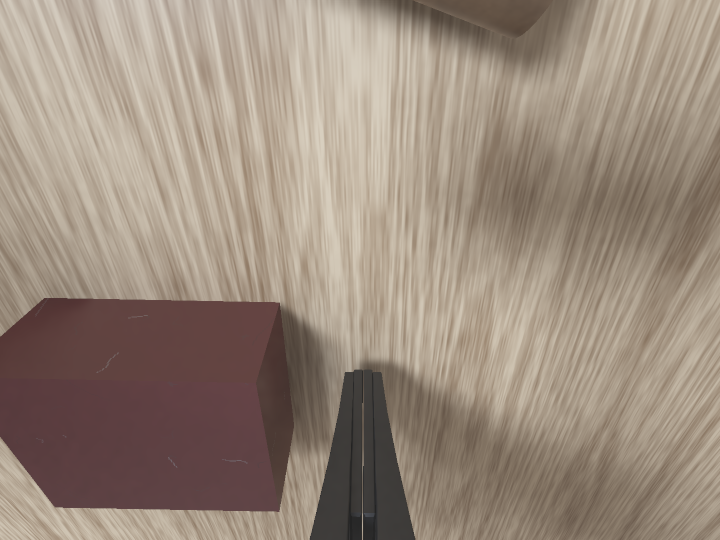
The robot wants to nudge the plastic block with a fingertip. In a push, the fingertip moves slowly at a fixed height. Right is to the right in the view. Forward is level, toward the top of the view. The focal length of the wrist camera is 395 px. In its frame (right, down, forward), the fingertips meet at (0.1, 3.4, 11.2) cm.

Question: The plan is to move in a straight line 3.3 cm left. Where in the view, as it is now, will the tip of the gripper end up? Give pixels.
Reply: (245, 387)

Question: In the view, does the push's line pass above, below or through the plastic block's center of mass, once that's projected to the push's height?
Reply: Through it

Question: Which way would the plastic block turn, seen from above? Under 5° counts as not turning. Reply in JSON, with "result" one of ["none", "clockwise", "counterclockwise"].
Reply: {"result": "none"}
